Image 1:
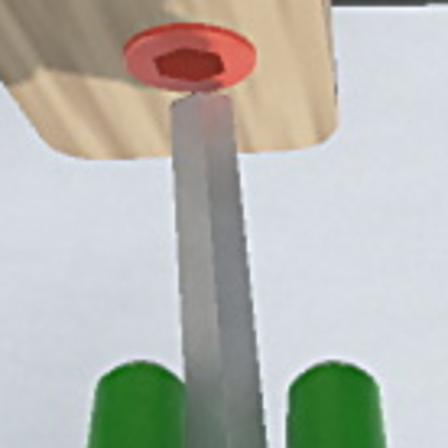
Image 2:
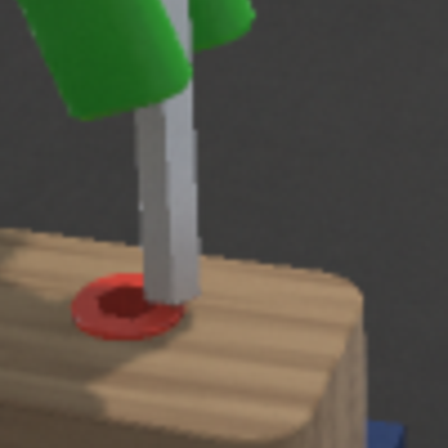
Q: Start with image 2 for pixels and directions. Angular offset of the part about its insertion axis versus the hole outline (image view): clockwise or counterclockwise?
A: clockwise
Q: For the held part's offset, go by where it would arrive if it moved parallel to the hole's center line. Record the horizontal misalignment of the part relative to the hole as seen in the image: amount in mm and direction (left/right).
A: 6.1 mm right
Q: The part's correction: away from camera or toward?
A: Away from the camera.
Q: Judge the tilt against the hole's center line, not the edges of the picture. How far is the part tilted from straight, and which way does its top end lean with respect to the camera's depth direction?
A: 7.0 degrees, top end away from the camera
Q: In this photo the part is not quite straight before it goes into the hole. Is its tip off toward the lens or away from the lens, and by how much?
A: Toward the lens, 7.0°
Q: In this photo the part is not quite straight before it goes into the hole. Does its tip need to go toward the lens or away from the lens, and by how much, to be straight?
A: Away from the lens, 7.0°
